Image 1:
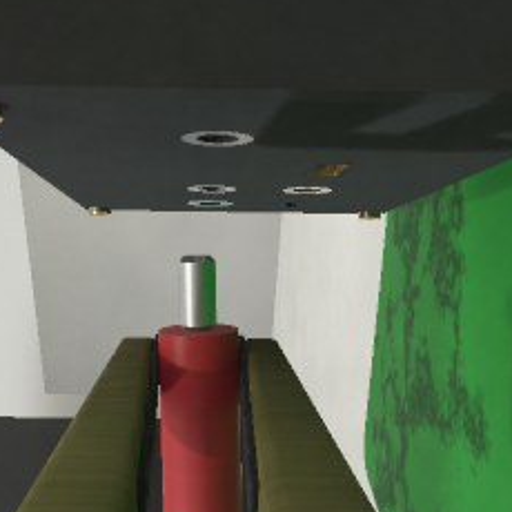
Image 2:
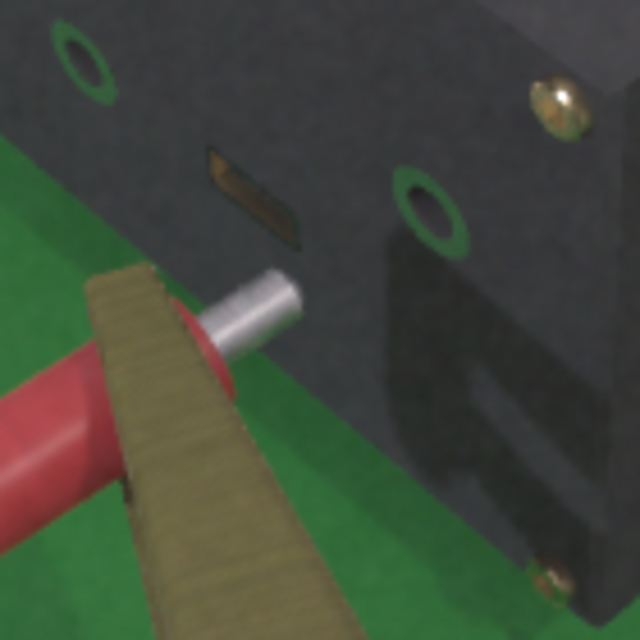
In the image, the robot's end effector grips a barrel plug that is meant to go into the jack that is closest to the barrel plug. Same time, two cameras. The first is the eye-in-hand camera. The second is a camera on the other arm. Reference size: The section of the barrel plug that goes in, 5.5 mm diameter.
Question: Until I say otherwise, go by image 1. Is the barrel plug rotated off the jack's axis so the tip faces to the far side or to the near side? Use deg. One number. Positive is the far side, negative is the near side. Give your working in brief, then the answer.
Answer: If it were straight, the barrel plug would be seen about 87° from end-on
It's seen about 93° from end-on
Its back end leans 93 - 87 = 6° to the far side, so its tip points to the near side
Answer: -6
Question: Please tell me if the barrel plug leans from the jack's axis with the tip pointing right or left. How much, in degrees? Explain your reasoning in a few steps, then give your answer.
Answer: Tip at (196, 255)
30 mm back along its center line: (201, 453)
If it were straight, that would be at (193, 459)
The difference has a component of 7.4 px right
At about 6.71 px/mm, that's 7.4 / 6.71 = 1.1 mm
Its back end leans asin(1.1 / 30) = 2° that way, so its tip points left
Answer: left, 2°
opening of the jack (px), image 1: (217, 138)
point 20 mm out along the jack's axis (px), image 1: (215, 275)
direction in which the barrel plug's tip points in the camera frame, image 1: [-0.02, -0.99, -0.10]
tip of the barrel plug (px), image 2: (292, 288)
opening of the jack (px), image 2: (430, 212)
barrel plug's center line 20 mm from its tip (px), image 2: (117, 402)
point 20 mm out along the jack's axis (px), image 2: (277, 329)
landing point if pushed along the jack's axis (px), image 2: (424, 189)
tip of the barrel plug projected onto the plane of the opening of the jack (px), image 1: (198, 139)
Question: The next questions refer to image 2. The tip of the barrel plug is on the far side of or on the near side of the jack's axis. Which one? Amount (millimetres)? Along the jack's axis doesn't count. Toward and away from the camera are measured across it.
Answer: near side, 1.9 mm
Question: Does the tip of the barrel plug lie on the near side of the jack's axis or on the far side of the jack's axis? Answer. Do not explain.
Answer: near side
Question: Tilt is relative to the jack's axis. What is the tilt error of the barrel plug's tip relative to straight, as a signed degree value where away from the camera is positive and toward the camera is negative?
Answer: -5°
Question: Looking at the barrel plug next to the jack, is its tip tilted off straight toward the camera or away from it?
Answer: Its tip is tilted off toward the camera.
